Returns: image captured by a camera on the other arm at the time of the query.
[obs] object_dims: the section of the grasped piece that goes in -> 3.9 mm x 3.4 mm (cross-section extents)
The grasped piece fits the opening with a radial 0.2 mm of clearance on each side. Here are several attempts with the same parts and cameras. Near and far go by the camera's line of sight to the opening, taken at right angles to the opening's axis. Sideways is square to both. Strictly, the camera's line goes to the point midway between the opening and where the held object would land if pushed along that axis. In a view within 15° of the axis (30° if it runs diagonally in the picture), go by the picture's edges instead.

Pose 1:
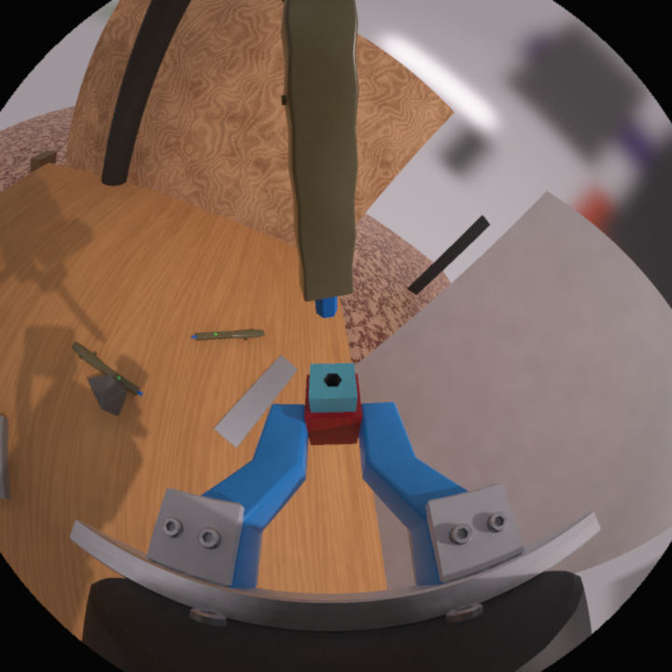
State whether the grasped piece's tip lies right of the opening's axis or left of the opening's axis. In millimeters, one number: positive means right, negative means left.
-0.9

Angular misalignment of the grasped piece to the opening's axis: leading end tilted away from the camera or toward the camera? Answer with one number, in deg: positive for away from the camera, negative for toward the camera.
3

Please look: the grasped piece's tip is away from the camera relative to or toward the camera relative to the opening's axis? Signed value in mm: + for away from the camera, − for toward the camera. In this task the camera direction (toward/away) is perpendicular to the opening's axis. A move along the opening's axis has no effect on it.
0.7

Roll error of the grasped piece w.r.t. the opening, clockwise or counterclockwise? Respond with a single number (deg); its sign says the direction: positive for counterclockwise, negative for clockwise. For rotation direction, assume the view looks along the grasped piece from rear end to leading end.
13

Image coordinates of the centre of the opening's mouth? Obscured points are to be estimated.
[332, 380]

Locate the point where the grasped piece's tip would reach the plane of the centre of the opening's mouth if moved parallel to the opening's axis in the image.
[328, 377]

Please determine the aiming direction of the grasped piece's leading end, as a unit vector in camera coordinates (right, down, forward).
[0.01, 0.70, 0.71]

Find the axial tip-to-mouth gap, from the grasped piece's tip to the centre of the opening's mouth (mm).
19.2 mm

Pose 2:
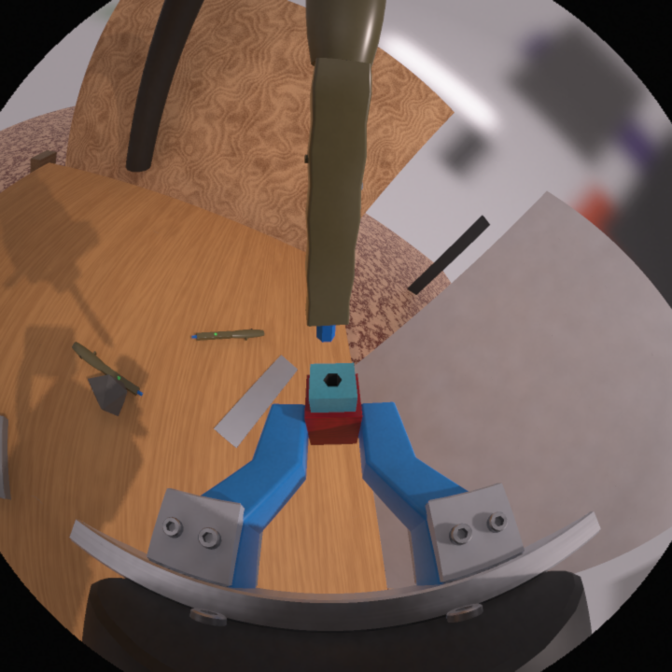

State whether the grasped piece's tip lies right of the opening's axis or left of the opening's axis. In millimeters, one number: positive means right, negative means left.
-1.3

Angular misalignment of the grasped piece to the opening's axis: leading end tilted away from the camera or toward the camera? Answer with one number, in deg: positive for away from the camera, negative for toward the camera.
-3

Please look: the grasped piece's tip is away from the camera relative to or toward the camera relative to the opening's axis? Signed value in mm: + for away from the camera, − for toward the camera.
3.1

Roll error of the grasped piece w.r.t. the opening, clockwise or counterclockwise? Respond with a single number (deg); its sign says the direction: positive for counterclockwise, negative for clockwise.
7

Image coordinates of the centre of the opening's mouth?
[332, 380]

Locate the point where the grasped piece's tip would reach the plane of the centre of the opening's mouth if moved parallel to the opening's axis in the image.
[326, 369]

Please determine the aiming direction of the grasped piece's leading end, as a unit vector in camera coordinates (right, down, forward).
[-0.05, 0.77, 0.64]

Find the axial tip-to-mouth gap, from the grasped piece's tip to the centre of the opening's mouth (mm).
10.8 mm

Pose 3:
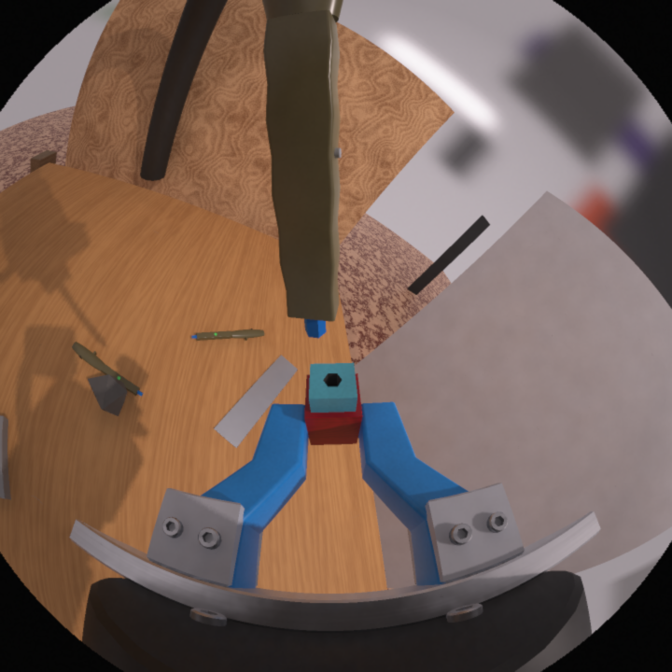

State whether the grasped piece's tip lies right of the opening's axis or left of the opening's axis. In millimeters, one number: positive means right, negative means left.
-3.0

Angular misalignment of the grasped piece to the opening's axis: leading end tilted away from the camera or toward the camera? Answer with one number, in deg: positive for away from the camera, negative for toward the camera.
0

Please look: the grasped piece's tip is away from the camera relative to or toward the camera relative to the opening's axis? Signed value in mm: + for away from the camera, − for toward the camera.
-0.5

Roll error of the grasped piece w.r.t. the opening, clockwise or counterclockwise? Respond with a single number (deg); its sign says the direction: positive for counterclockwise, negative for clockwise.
-11

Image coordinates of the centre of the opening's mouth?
[332, 380]

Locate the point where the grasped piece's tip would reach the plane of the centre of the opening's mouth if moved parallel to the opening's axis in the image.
[319, 382]

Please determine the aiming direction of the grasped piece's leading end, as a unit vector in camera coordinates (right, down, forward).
[0.01, 0.73, 0.68]

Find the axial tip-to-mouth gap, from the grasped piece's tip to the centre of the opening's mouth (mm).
15.7 mm

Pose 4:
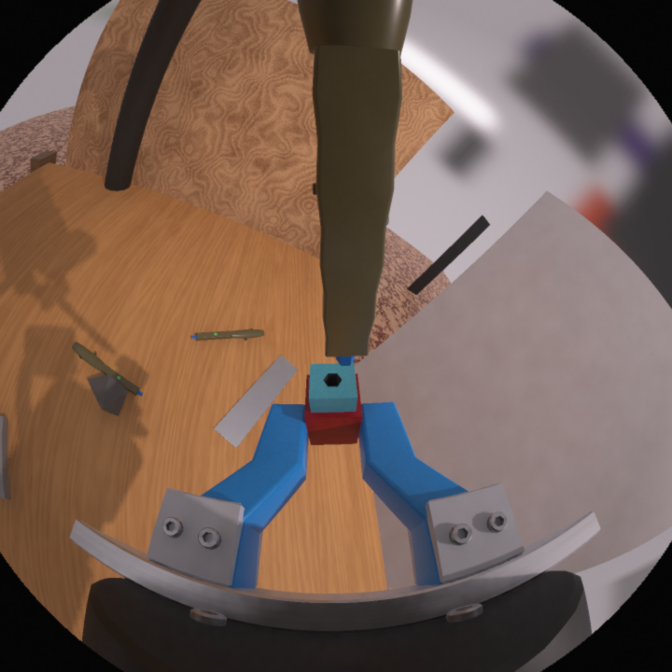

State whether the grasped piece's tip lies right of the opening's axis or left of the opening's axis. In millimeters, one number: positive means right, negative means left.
2.6

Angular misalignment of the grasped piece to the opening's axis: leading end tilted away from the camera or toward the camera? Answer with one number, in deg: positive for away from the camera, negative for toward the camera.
8

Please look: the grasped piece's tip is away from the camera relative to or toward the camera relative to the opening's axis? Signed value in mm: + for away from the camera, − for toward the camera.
-0.7

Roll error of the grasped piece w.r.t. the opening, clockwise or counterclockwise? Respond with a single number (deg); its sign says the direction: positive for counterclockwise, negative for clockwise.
0

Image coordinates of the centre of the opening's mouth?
[332, 380]

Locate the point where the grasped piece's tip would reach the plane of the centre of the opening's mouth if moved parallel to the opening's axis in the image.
[344, 382]

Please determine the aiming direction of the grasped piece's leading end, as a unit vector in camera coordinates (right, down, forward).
[0.01, 0.63, 0.78]

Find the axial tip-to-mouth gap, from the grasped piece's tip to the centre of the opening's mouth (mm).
8.2 mm

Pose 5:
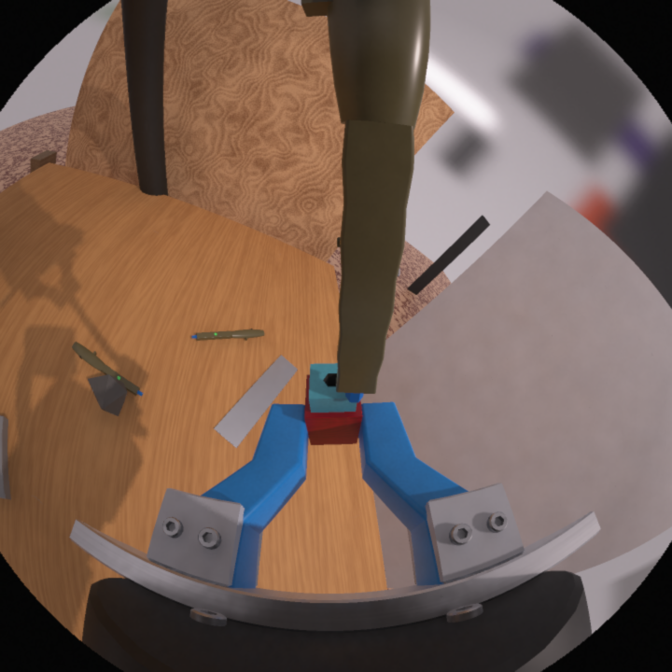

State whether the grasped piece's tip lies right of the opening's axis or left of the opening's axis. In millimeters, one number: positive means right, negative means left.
5.0

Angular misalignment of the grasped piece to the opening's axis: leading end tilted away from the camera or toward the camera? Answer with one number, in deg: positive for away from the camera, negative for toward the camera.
-2

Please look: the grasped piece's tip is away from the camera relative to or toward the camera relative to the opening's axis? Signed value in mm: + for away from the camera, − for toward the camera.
-4.4

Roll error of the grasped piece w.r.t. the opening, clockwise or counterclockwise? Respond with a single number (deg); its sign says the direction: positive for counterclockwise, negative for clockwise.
-6

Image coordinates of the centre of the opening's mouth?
[332, 380]

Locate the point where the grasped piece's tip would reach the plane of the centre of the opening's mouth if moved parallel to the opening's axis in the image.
[354, 397]

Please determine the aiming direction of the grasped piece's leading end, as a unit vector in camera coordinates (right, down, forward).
[-0.01, 0.76, 0.65]

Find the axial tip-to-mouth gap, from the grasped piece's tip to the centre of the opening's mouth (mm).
0.2 mm

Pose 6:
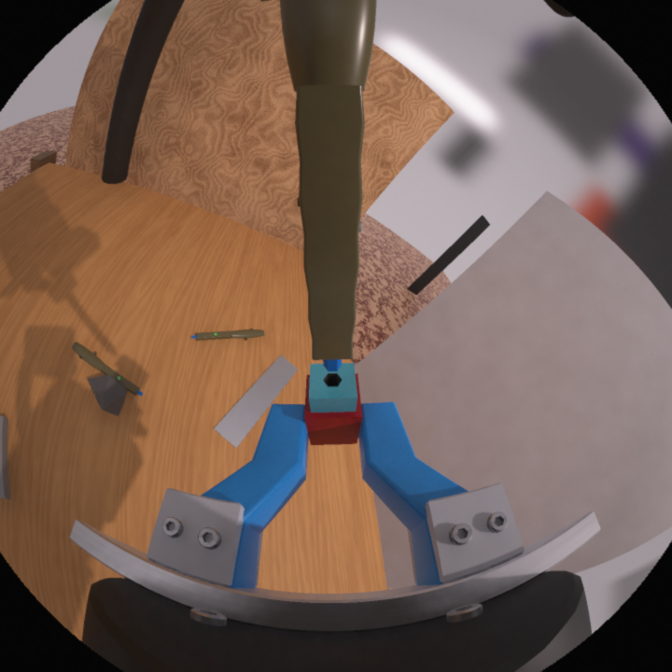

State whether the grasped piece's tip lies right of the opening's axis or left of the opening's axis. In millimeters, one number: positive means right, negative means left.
0.0

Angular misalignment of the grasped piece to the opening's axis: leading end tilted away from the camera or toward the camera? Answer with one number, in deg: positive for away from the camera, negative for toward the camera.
0

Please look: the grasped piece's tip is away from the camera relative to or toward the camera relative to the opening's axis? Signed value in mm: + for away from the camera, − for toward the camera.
0.0

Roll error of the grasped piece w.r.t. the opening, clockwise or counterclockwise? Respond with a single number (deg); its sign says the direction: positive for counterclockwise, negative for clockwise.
0

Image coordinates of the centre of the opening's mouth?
[332, 380]

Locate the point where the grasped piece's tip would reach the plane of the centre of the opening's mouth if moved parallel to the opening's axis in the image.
[332, 380]

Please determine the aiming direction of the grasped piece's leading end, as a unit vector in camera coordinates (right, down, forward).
[0.01, 0.73, 0.68]

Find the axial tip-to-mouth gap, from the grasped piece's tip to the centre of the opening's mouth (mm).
5.2 mm

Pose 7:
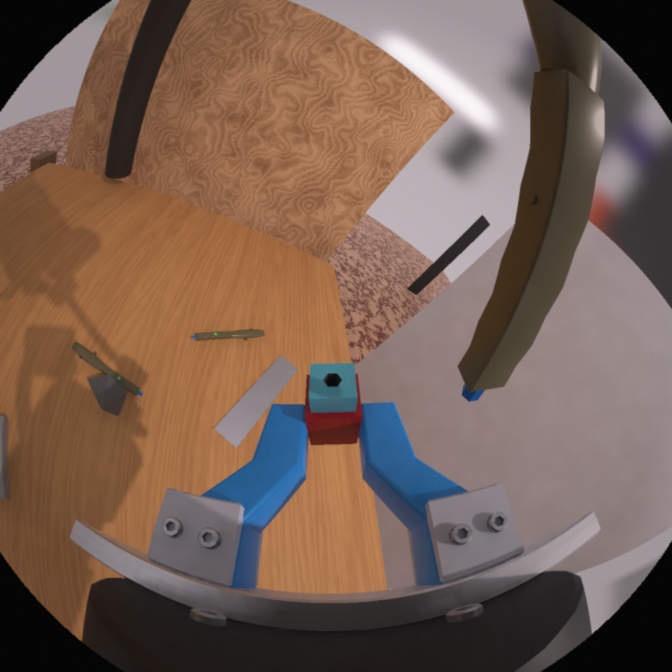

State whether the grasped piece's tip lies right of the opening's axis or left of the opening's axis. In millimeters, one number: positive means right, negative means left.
27.9

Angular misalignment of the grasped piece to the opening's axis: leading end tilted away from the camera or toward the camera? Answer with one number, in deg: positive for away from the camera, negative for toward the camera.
-1

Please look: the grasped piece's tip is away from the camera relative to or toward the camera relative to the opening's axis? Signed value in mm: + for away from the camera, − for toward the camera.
-1.4

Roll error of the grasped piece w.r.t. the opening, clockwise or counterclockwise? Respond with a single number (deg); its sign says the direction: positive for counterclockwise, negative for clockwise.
0

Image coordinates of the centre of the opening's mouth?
[332, 380]

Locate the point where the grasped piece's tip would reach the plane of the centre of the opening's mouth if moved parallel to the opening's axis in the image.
[449, 422]

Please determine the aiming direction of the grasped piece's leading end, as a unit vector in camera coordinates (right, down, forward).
[0.01, 0.75, 0.66]

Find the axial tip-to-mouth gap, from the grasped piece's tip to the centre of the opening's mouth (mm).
11.0 mm

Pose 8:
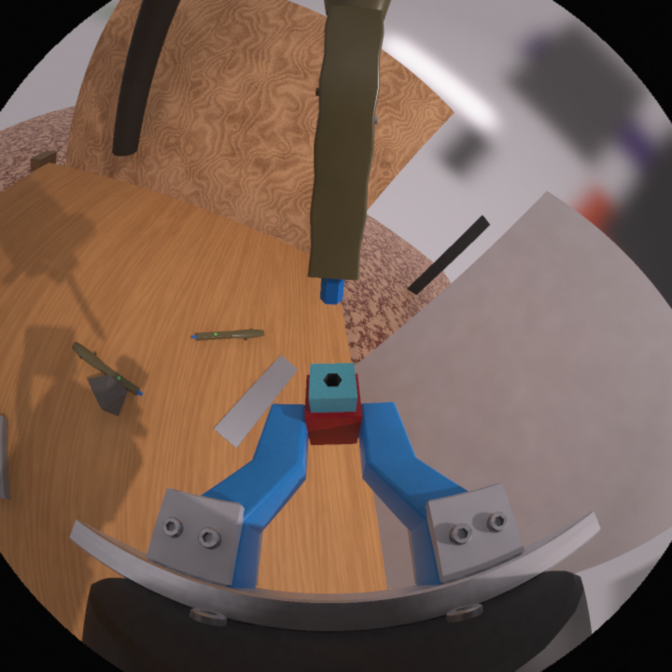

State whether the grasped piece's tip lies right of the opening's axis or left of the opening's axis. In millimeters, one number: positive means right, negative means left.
-0.1

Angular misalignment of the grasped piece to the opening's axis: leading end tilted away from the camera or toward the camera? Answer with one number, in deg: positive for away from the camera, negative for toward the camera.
-6

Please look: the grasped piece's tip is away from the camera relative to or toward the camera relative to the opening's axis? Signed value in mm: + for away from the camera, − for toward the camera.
1.1

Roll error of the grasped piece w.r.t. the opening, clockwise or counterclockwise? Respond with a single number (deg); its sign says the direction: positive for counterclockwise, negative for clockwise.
-2

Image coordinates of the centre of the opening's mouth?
[332, 380]

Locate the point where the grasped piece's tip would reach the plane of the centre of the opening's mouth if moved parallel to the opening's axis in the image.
[332, 376]

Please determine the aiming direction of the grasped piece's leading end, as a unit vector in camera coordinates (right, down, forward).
[-0.07, 0.80, 0.59]

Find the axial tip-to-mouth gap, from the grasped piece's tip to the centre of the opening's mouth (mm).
21.4 mm
